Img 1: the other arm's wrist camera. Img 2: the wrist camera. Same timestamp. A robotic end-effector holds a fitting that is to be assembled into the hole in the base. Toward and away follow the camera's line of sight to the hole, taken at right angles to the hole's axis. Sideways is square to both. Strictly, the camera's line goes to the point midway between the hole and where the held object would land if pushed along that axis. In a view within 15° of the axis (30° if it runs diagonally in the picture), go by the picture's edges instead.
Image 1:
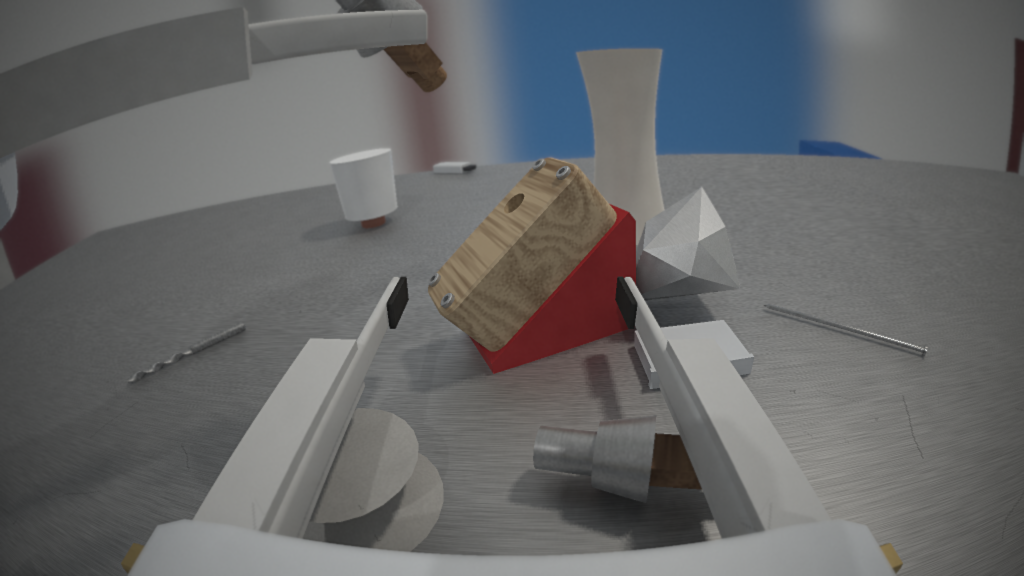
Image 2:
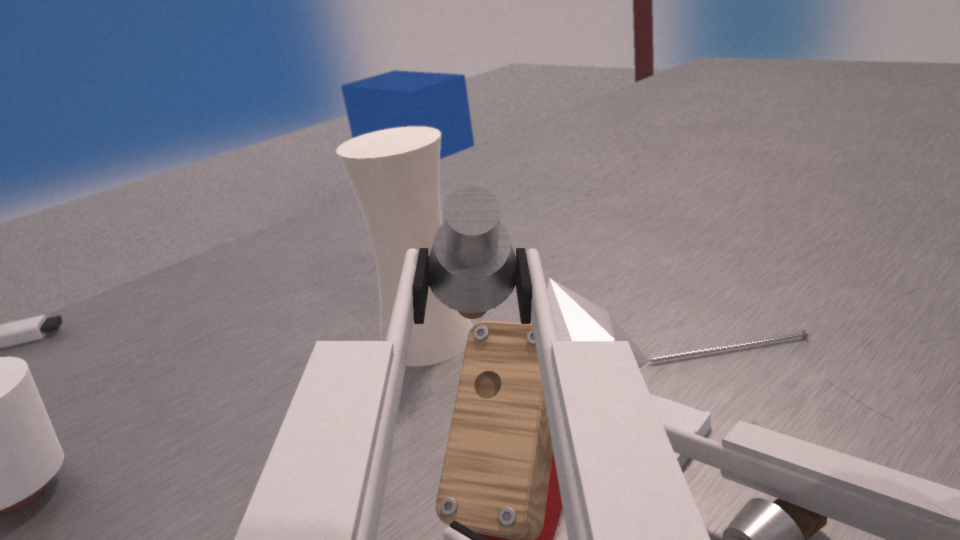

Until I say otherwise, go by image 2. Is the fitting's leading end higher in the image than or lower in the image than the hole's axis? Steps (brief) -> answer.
Tip at [472, 304], hole at [487, 384]
Gap along the axis ≈ 52.5 mm
Pushed straight in, it lands at [519, 362]
Its miss has a component of 18.7 px toward the top of the picture
Scale that way ≈ 2.82 px/mm
Offset = 18.7 / 2.82 = 6.6 mm
Answer: higher
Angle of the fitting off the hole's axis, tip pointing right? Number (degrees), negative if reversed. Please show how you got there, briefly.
Tip at [472, 304]
50 mm back along its center line: [472, 215]
If it were straight, that would be at [399, 213]
The difference has a component of 69.6 px right
At about 4.54 px/mm, that's 69.6 / 4.54 = 15.3 mm
Its tail end leans asin(15.3 / 50) = 18° that way, so its tip points left
Answer: -18
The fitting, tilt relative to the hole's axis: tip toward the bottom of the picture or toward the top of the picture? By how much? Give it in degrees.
up, 2°
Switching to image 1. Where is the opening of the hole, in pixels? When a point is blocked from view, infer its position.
[514, 203]
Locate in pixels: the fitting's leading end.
[435, 82]
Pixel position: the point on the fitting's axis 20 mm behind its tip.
[396, 36]
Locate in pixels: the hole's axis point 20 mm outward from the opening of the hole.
[477, 166]
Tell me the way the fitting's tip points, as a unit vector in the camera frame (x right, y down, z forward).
[0.48, 0.43, 0.76]
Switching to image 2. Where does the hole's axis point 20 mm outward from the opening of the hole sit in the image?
[469, 366]
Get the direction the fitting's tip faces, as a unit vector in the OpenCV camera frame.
[0.00, 0.42, 0.91]
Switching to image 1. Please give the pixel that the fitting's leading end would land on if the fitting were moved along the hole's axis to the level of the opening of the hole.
[541, 191]
